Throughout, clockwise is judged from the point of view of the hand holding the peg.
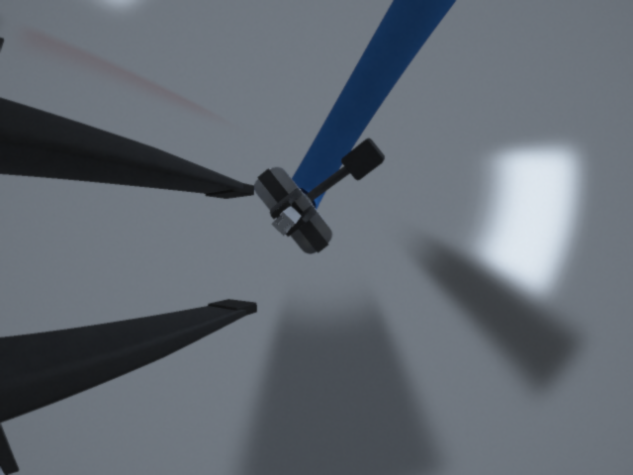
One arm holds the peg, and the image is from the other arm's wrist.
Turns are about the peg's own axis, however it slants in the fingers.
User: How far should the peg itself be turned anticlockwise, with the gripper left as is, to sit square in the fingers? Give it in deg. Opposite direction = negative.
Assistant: 8
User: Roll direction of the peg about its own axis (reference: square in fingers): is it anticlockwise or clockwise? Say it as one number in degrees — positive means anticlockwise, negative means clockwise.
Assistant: -8
